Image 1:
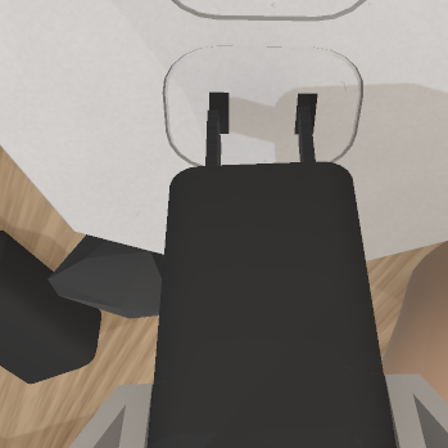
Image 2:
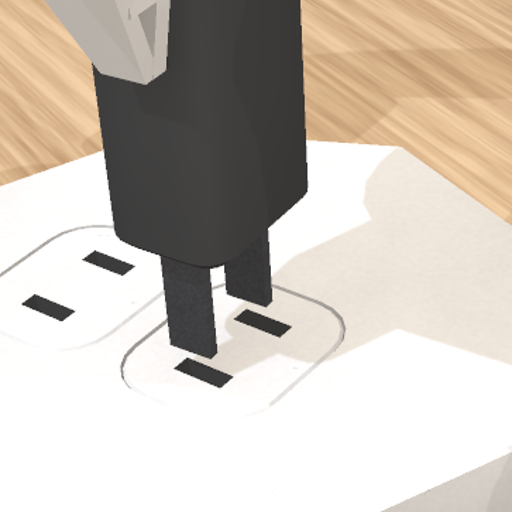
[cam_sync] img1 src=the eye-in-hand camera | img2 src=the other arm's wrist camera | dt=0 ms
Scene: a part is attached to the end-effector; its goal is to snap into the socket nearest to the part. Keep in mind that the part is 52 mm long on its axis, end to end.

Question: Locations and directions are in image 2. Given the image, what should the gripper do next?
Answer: Turn the part 3° clockwise, as seen from its rear end. Move the part 1.2 mm right. Then guide it straight in.
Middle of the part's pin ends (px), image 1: [259, 124]
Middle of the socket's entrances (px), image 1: [262, 113]
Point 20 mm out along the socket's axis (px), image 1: [267, 213]
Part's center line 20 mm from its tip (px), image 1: [262, 228]
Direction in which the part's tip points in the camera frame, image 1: [-0.03, -0.74, 0.67]
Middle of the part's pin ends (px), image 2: [222, 325]
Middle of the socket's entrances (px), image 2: [233, 347]
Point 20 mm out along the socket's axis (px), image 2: [222, 214]
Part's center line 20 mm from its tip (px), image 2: [210, 189]
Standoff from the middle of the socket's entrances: 3.5 mm
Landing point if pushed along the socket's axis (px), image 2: [224, 347]
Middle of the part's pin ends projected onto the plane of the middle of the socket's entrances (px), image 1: [258, 108]
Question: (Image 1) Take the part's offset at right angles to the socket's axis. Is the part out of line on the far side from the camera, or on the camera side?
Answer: On the camera side, 1.1 mm.
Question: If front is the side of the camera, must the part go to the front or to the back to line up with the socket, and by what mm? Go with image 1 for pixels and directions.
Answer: To the back, 1.1 mm.
